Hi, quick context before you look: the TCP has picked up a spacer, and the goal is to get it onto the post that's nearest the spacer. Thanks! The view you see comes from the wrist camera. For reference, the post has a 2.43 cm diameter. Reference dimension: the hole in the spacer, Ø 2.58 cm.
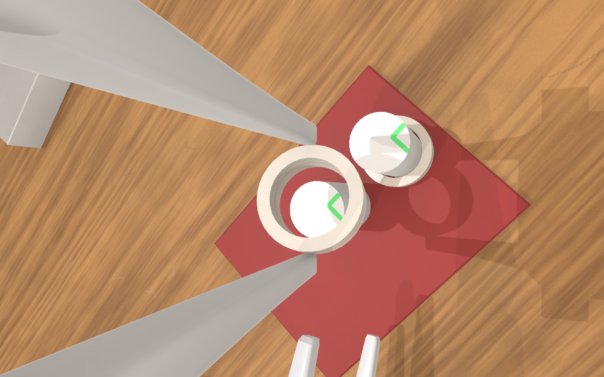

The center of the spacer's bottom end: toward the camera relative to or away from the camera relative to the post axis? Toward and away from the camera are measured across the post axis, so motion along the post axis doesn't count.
toward

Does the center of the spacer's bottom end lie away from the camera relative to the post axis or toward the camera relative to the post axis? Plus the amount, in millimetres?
toward, 11.2 mm

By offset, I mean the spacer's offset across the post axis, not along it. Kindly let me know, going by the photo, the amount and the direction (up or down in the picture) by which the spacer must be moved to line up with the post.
Down, 2.5 mm

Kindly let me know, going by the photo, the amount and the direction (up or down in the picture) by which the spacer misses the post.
Up, 2.5 mm

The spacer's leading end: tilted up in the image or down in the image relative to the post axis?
down

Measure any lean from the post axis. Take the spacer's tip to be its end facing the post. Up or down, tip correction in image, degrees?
Up 10.8°

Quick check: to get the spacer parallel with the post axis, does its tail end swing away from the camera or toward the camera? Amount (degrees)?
away, 9.2°

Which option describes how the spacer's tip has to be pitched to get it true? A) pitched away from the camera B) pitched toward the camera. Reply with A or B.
B
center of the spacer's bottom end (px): (315, 203)
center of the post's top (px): (316, 209)
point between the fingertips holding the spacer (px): (309, 199)
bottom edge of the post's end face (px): (319, 238)
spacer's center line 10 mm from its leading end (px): (309, 197)
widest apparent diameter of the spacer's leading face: 100 px
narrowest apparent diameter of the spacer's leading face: 96 px
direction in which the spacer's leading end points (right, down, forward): [0.23, 0.21, 0.95]
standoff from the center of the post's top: 30.6 mm
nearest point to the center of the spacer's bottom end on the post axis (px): (286, 213)
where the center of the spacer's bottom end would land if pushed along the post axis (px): (341, 201)
